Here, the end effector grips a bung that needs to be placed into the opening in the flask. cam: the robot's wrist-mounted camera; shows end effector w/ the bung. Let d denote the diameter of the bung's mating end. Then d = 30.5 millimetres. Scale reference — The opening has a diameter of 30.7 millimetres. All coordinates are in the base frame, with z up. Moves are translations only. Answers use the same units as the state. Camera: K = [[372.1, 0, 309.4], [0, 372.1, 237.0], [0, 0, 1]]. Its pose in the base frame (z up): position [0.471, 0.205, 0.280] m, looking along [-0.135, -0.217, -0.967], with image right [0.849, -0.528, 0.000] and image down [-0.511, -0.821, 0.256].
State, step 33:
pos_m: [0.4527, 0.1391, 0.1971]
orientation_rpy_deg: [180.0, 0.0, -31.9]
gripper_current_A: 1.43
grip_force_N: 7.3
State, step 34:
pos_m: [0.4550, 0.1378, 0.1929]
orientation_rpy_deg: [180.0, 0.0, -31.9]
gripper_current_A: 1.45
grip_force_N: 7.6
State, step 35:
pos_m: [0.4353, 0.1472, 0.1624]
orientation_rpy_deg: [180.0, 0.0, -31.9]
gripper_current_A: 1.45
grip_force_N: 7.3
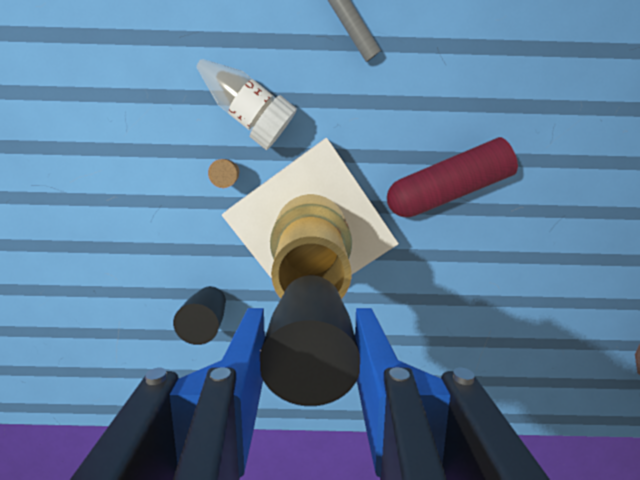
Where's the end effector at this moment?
[0.4353, 0.1472, 0.1624]
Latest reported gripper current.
1.45 A
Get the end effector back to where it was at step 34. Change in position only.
[0.0197, -0.0094, 0.0305]
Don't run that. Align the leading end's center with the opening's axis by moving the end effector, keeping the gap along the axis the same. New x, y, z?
[0.4381, 0.1516, 0.1624]
